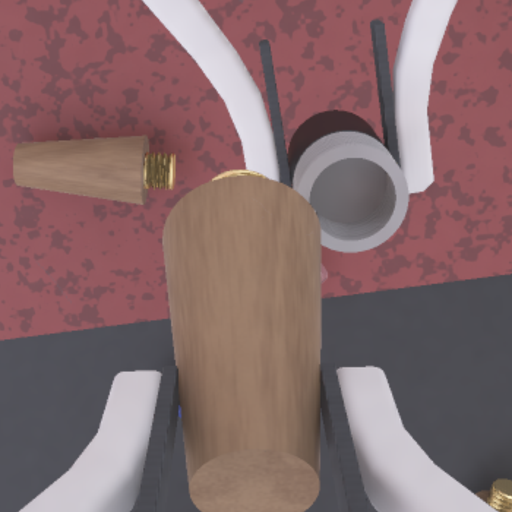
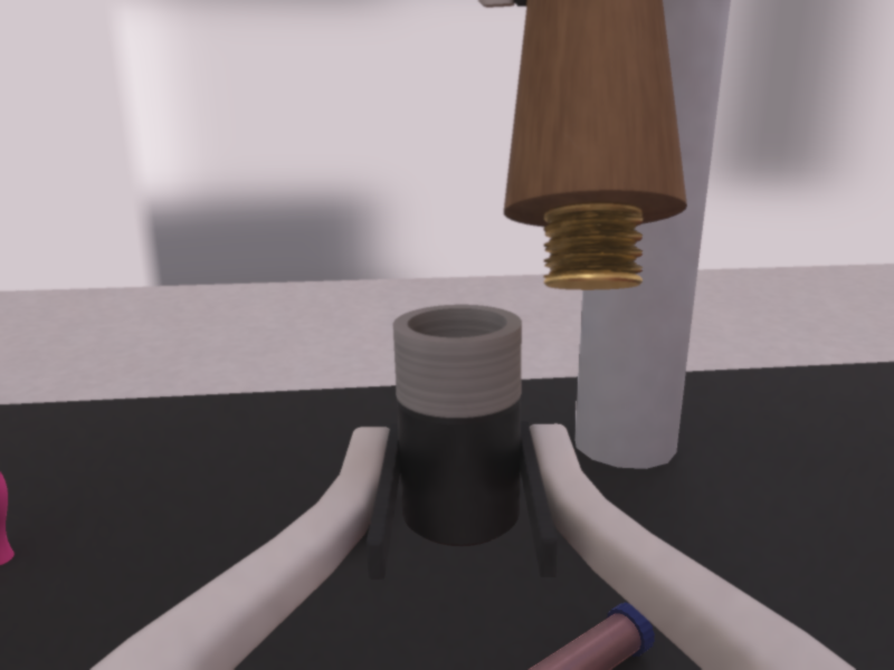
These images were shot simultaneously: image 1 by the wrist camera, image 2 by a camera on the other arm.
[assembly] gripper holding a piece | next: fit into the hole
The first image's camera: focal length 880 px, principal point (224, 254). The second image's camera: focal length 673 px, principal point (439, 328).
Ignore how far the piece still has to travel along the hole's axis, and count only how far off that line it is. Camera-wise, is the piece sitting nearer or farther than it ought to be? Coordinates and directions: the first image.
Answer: nearer

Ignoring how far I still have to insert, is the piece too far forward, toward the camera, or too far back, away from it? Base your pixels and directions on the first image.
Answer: It's too far forward.

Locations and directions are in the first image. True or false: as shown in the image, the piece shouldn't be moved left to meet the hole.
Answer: True

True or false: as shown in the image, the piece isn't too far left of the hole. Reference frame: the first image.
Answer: False

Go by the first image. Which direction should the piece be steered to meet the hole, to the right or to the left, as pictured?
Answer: It should be steered to the right.

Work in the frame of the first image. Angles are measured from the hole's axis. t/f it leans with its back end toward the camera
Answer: false

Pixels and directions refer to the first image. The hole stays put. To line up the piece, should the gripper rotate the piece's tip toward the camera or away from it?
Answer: Rotate the tip 20.0° away from the camera.
